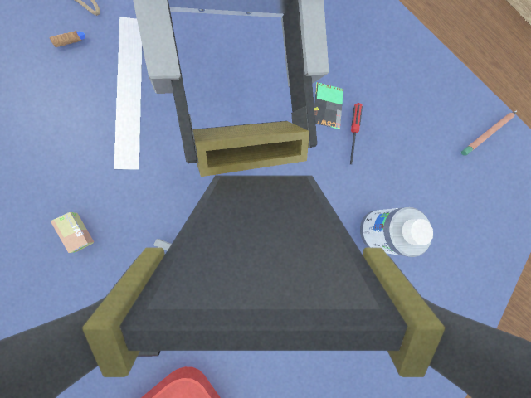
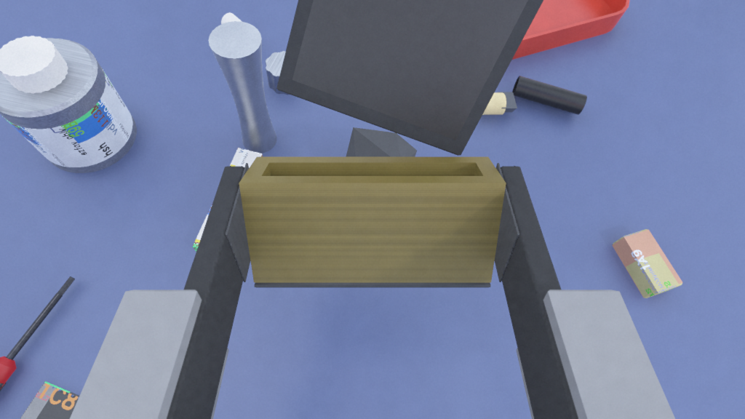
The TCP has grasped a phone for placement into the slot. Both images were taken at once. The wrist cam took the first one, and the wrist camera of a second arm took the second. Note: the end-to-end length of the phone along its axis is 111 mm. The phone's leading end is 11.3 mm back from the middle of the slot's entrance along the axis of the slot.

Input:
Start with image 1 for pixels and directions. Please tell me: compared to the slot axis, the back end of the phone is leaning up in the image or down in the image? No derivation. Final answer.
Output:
up
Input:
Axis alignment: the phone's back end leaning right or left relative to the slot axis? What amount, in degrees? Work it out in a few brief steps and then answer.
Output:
Tip at [263, 180]
50 mm back along its center line: [263, 215]
If it were straight, that would be at [299, 222]
The difference has a component of 33.7 px left
At about 1.96 px/mm, that's 33.7 / 1.96 = 17.2 mm
Its back end leans asin(17.2 / 50) = 20° that way, so its tip points right
Answer: 20° left
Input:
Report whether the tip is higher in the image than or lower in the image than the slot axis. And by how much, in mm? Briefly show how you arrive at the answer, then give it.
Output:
Tip at [263, 180], slot at [257, 153]
Gap along the axis ≈ 11.3 mm
Pushed straight in, it lands at [258, 174]
Its miss has a component of 21.0 px down in the image
Scale that way ≈ 1.36 px/mm
Offset = 21.0 / 1.36 = 15.4 mm
Answer: 15.4 mm lower
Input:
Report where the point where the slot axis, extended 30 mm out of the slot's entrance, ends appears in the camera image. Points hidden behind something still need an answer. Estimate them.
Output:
[274, 169]
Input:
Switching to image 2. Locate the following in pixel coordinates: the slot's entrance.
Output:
[372, 169]
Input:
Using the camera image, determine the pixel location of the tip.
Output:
[371, 120]
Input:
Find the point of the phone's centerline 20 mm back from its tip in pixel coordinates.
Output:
[393, 62]
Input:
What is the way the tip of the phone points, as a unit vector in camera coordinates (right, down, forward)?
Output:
[-0.34, 0.77, 0.53]
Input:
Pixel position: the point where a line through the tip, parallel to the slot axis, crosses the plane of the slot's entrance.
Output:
[371, 152]
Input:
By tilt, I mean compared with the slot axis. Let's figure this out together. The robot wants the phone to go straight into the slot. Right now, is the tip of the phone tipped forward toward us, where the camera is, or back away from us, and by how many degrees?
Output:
Back away from us, 8 degrees.
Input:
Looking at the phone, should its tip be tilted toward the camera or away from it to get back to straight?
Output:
toward
